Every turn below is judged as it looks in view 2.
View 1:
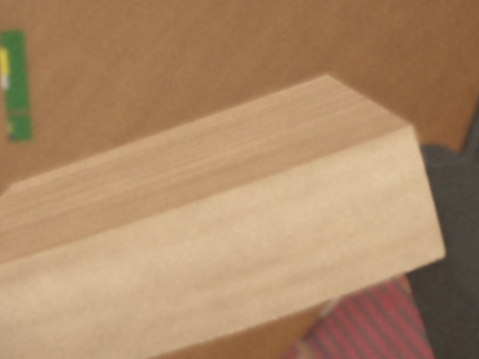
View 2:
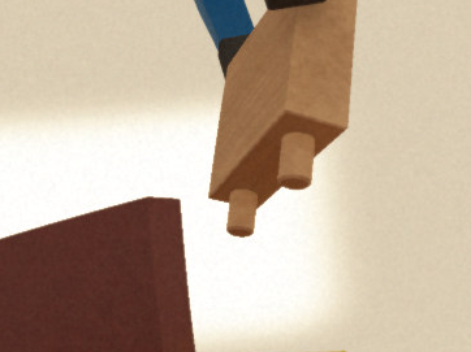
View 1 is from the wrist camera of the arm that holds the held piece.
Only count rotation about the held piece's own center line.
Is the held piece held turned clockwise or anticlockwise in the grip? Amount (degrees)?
clockwise, 16.1 deg
